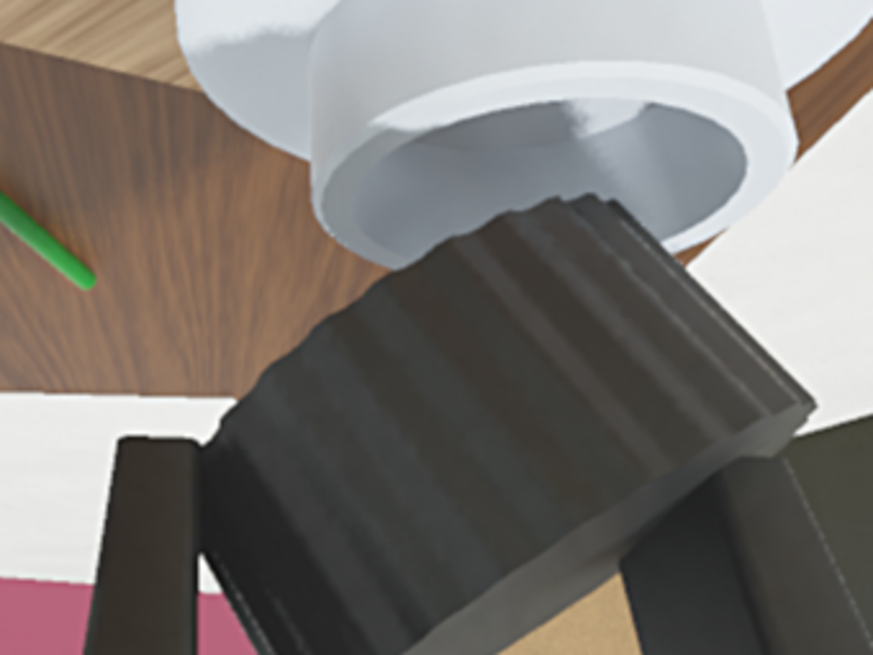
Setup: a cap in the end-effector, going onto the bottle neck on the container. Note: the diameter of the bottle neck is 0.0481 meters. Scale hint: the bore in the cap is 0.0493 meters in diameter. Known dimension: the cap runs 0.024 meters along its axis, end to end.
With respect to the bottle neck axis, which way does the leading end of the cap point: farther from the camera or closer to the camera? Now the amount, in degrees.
0°
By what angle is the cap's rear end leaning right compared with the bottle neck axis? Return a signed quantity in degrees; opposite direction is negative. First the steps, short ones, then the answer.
Leading end at (407, 382)
20 mm back along its center line: (533, 549)
If it were straight, that would be at (420, 583)
The difference has a component of 115.6 px right
At about 10.92 px/mm, that's 115.6 / 10.92 = 10.6 mm
Its rear end leans asin(10.6 / 20) = 32° that way, so its leading end points left
Final answer: 32
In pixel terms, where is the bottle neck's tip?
(539, 198)
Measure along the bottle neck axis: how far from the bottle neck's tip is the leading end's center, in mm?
19.0 mm
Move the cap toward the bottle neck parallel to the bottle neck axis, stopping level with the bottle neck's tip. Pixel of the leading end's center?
(396, 219)
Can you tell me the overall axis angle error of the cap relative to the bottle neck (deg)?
32
